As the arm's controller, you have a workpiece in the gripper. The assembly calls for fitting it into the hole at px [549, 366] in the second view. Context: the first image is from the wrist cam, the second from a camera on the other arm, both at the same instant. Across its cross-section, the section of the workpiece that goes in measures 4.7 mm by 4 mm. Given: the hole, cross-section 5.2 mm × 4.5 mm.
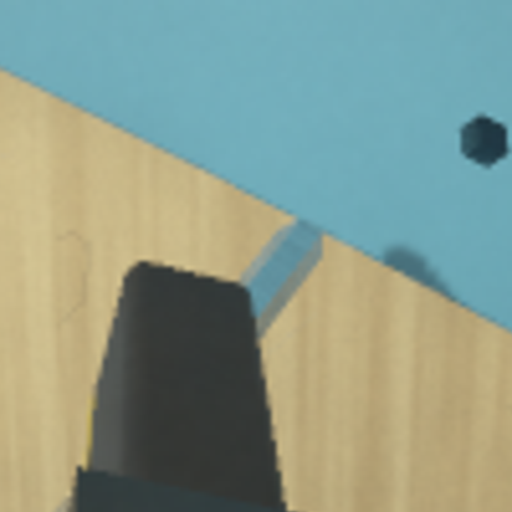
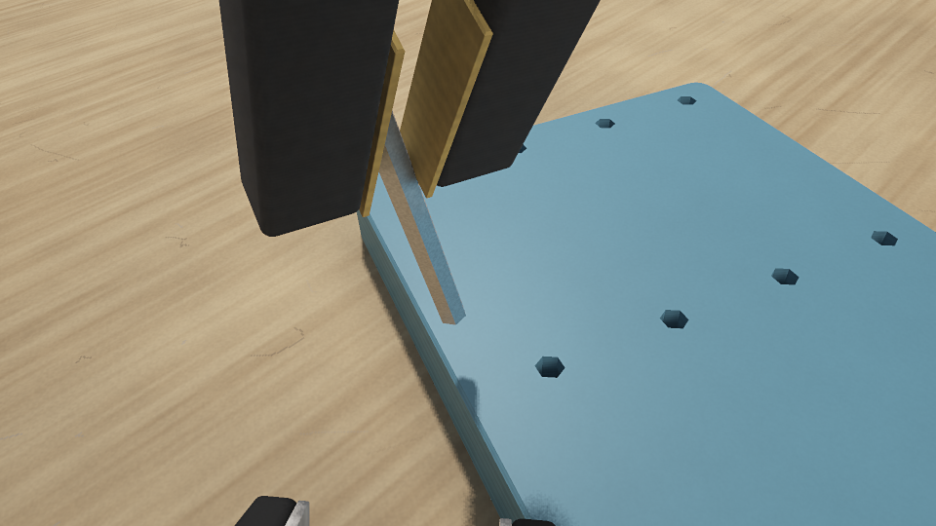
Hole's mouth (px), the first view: [484, 141]
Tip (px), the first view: [302, 240]
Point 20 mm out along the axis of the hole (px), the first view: [414, 185]
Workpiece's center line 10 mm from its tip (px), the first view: [261, 293]
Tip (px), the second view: [453, 314]
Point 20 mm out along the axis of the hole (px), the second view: [554, 282]
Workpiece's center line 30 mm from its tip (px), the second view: [405, 191]
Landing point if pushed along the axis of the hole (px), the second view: [456, 353]
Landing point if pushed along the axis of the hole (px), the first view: [341, 216]
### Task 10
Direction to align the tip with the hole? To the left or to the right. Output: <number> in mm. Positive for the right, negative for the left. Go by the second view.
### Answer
16.1
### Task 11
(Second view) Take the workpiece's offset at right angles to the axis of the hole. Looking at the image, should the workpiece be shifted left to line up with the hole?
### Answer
No
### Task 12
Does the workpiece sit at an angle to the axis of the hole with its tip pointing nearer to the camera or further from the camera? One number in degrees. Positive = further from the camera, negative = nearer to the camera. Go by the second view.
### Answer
10
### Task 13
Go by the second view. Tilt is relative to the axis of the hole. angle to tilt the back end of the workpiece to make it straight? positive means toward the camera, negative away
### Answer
-10°
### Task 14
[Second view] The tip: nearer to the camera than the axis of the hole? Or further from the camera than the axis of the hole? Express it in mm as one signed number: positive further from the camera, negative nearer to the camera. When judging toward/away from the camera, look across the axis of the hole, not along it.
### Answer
3.3
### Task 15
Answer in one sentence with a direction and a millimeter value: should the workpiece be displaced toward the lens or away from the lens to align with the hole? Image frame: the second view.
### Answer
It should be displaced 3.3 mm toward the lens.
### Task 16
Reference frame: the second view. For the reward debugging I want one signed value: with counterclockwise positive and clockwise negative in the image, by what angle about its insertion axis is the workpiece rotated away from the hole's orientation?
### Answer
-10°
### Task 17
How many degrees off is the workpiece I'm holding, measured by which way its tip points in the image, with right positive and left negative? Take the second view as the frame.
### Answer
8°
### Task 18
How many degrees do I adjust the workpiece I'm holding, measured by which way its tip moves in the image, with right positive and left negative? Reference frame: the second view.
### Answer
-8°
